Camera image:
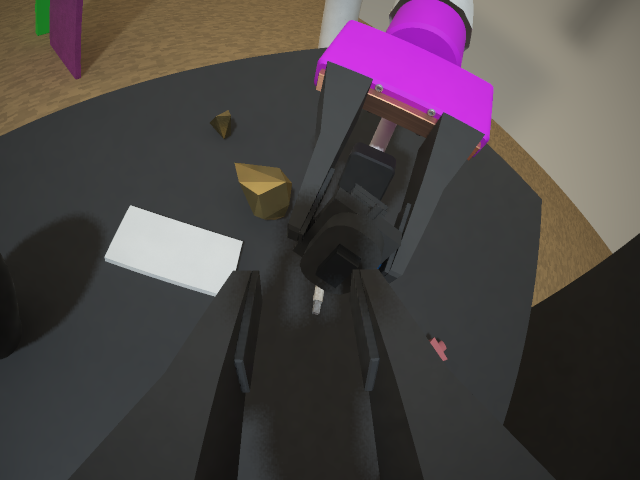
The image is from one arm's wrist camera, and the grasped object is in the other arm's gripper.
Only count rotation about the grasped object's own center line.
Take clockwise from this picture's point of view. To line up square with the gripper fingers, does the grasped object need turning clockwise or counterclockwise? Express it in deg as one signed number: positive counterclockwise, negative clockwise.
13.2

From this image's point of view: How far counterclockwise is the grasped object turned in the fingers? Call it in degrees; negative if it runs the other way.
-13.2
